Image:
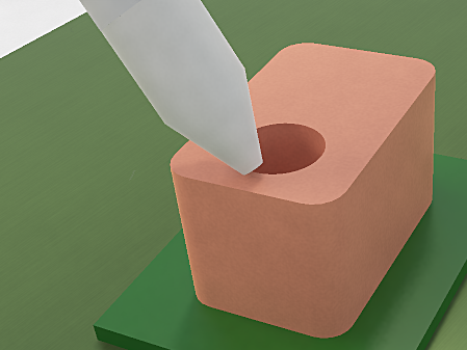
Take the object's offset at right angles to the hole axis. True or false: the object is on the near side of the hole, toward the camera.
True
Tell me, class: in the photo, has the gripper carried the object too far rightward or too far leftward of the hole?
It has carried it too far leftward.
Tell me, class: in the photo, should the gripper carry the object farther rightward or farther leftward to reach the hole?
It should carry it farther rightward.
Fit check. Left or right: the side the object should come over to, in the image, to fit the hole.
Right
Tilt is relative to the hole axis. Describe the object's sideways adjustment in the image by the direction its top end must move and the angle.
Right, 27°
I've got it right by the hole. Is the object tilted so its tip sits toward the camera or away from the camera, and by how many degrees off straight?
Tip toward the camera, 23°
